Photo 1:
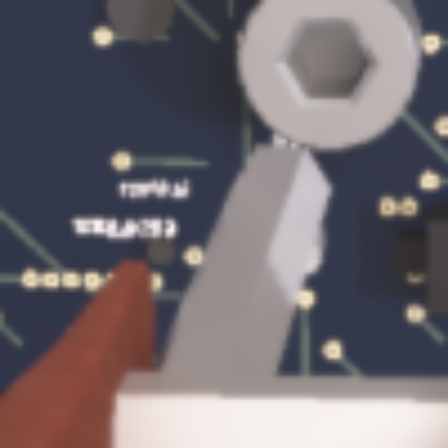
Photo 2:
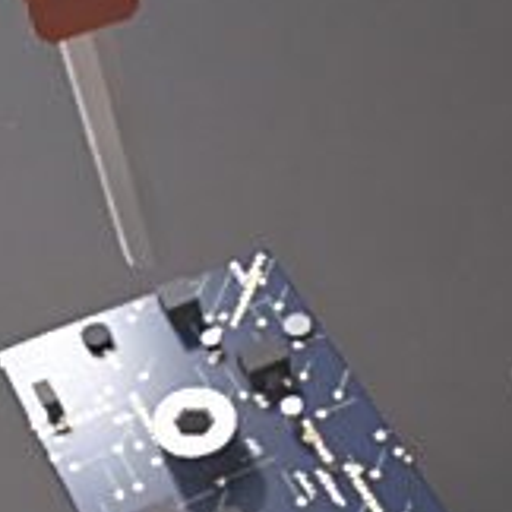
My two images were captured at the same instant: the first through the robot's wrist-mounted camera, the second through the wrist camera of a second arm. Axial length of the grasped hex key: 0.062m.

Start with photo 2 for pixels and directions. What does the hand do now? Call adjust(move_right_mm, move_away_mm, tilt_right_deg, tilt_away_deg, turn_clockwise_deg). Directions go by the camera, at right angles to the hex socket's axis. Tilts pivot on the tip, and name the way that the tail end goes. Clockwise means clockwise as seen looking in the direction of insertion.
adjust(0.0, 0.0, 0, 0, 0)

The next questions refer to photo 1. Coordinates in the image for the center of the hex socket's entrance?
(326, 64)

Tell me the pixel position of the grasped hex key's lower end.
(282, 186)

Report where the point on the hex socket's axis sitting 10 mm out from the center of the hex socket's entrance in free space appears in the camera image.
(318, 86)

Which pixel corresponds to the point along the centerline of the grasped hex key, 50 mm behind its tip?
(206, 392)

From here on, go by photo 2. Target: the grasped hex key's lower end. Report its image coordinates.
(147, 256)

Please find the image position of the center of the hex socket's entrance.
(194, 420)

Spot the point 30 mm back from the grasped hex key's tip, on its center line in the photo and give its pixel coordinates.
(104, 103)

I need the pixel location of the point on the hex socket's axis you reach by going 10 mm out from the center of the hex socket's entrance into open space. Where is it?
(185, 390)

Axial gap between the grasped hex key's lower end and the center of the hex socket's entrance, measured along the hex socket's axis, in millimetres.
46.1 mm

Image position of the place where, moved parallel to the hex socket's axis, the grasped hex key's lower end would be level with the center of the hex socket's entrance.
(194, 420)

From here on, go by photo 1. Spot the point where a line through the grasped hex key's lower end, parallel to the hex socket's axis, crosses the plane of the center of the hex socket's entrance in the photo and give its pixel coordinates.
(326, 64)
